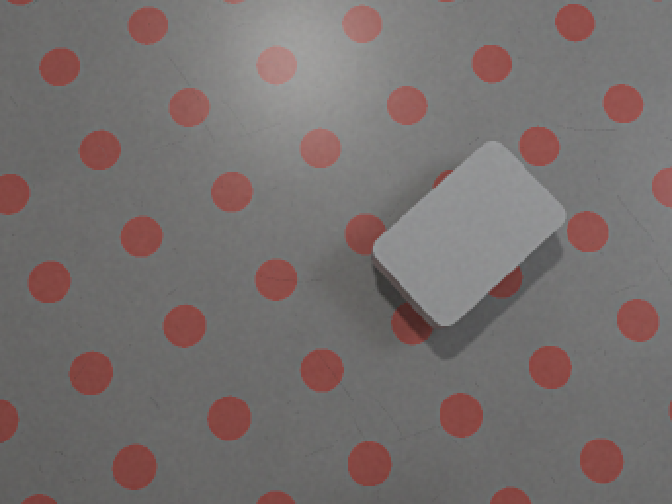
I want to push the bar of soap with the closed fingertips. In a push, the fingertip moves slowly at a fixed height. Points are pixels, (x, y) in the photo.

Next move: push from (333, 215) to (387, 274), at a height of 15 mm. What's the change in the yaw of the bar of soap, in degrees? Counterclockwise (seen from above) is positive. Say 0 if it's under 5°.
24
